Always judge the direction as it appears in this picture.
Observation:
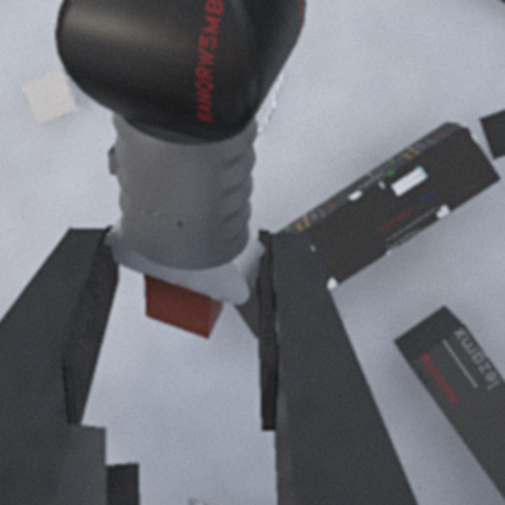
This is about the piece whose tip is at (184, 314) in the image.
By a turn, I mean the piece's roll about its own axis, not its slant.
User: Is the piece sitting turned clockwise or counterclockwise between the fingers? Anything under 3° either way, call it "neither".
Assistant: clockwise
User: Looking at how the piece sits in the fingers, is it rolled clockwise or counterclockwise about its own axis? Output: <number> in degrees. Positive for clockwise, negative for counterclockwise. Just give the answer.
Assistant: 20
